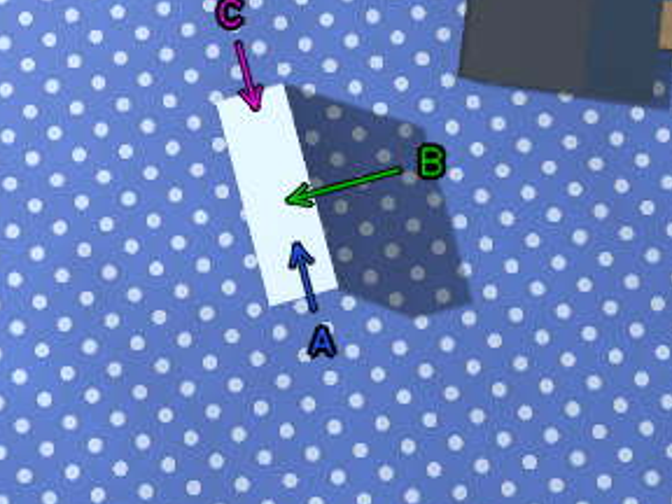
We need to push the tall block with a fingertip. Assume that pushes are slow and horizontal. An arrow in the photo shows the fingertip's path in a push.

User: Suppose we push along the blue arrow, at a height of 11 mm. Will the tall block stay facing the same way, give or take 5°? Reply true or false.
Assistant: true

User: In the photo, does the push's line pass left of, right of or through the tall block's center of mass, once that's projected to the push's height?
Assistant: Through it

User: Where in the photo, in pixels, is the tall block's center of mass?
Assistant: [276, 182]

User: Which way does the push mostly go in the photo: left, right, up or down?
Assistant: up

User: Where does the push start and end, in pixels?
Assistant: From [313, 309] to [296, 245]
